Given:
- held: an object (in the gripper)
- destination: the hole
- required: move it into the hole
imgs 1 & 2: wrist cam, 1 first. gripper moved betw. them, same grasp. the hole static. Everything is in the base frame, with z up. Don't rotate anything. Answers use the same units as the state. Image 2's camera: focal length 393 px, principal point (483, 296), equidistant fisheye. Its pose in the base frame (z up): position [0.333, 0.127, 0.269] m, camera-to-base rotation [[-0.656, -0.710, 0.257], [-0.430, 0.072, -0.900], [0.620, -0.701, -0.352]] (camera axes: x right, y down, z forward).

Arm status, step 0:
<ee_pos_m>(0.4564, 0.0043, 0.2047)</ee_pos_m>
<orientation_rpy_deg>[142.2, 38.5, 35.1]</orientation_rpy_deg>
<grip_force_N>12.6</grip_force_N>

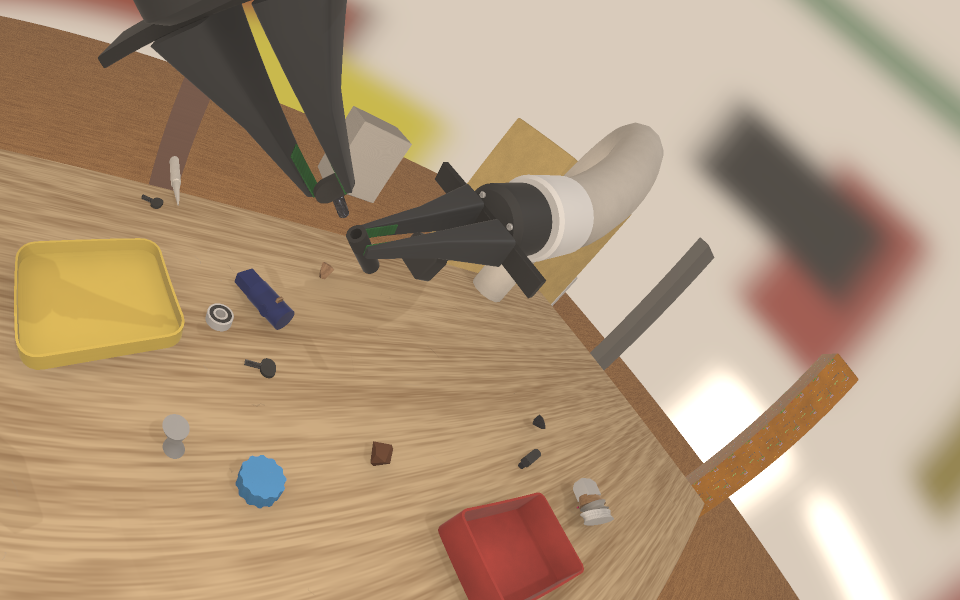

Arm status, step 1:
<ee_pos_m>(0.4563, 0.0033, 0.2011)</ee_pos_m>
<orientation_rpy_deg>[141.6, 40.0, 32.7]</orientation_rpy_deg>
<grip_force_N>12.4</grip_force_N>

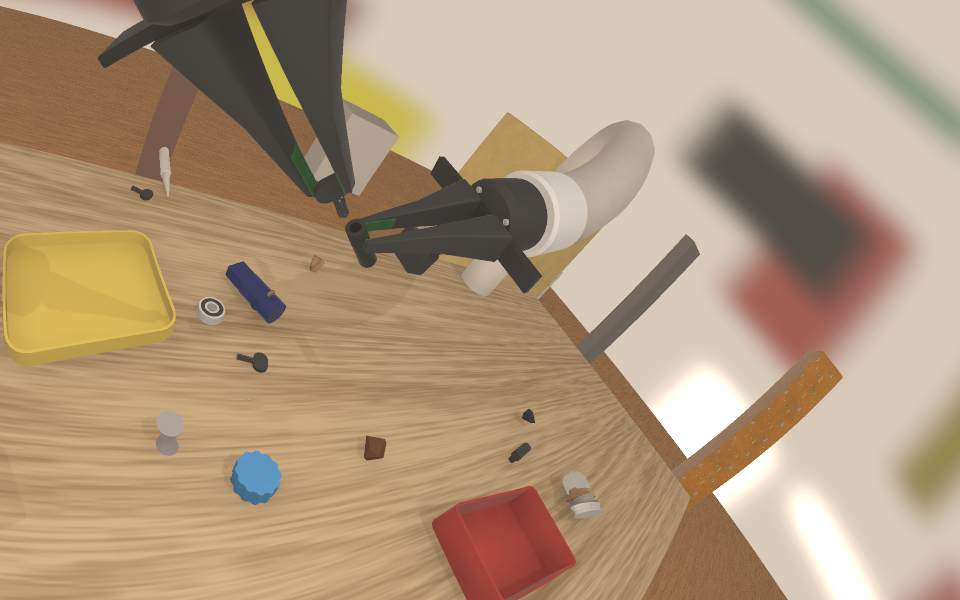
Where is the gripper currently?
(0.4563, 0.0033, 0.2011)
